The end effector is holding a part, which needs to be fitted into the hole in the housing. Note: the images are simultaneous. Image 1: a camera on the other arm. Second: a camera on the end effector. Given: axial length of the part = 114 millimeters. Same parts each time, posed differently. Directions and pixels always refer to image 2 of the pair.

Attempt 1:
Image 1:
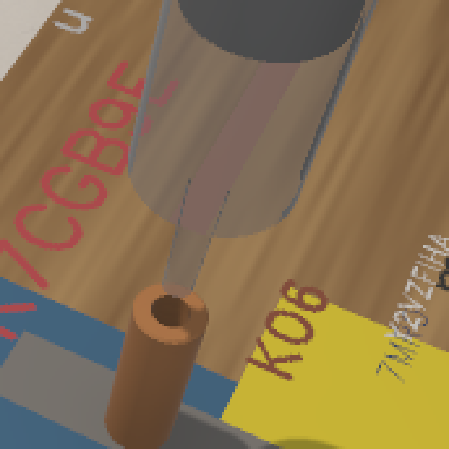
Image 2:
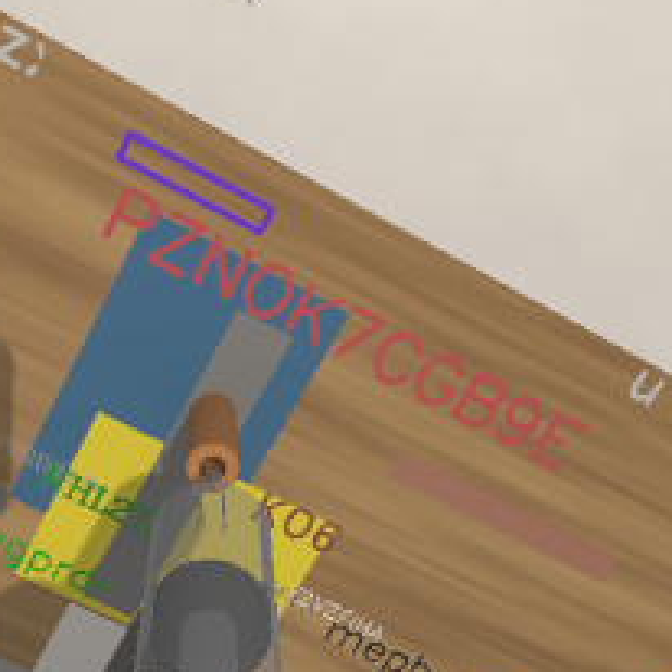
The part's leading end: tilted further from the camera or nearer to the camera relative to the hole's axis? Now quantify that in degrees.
1° nearer
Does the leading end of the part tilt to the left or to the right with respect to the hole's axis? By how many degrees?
0°
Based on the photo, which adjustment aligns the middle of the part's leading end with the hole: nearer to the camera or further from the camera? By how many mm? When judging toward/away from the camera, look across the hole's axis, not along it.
0.1 mm further
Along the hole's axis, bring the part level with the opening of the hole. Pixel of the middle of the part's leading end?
(212, 468)
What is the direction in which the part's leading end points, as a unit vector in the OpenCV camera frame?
[0.03, -0.43, 0.90]

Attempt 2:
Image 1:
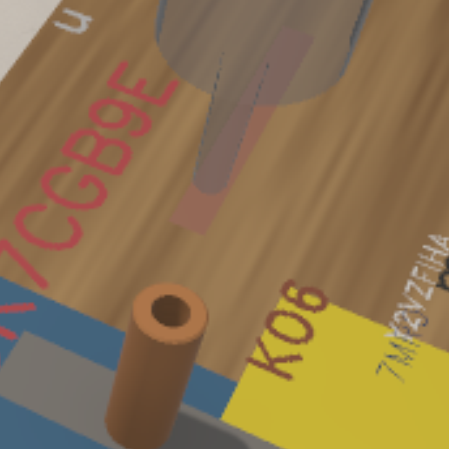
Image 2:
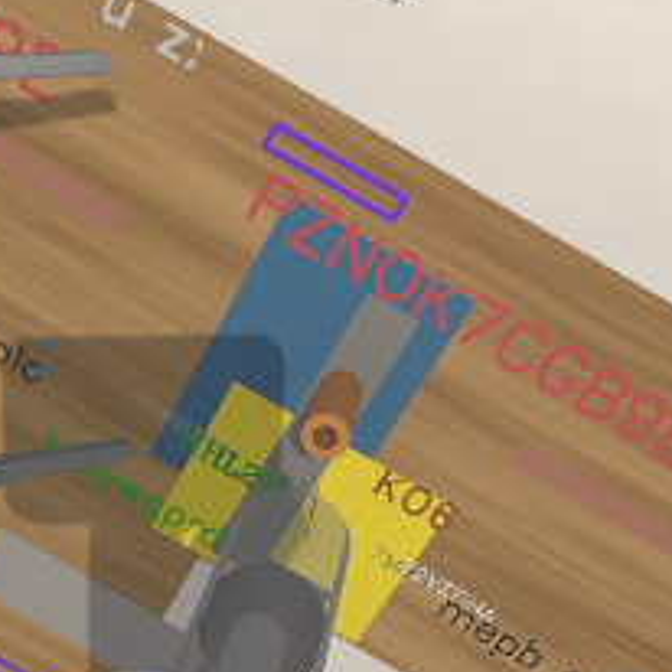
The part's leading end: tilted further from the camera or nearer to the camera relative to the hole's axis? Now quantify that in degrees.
0°
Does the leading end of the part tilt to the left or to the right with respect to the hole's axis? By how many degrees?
0°
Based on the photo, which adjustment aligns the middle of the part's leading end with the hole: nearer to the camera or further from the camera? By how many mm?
0.0 mm
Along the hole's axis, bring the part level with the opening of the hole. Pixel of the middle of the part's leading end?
(324, 437)
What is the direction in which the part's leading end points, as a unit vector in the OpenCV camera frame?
[0.22, -0.41, 0.89]

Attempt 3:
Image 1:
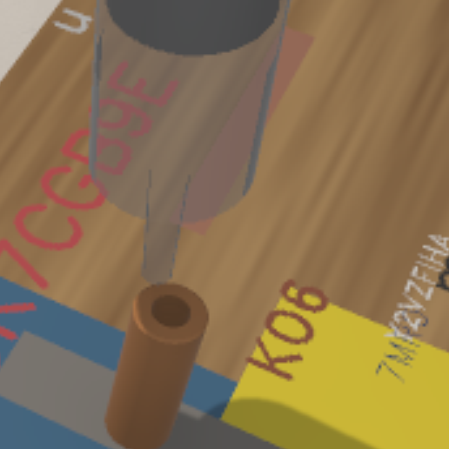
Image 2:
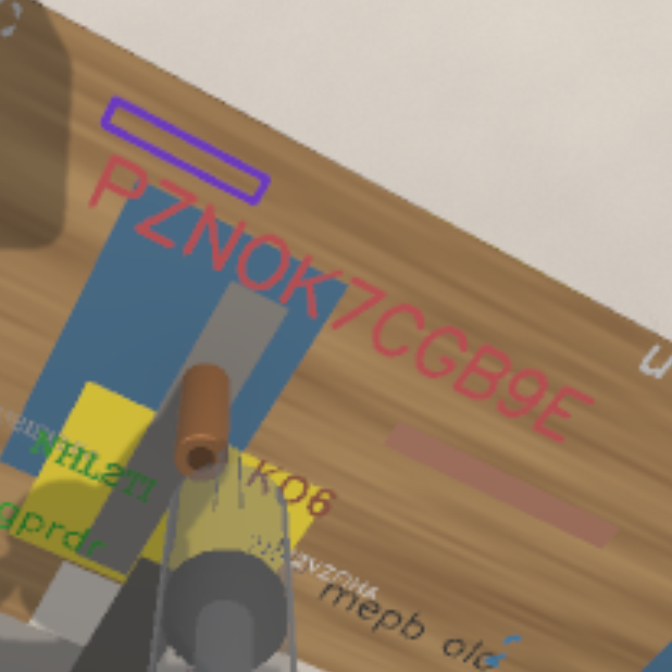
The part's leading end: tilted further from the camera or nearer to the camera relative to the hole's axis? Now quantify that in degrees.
5° further
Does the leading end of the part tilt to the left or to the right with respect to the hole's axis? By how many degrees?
0°
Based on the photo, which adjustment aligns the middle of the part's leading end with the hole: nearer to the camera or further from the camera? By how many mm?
1.9 mm further
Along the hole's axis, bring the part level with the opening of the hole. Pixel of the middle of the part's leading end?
(229, 451)
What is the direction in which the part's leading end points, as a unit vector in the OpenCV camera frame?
[0.04, -0.48, 0.87]
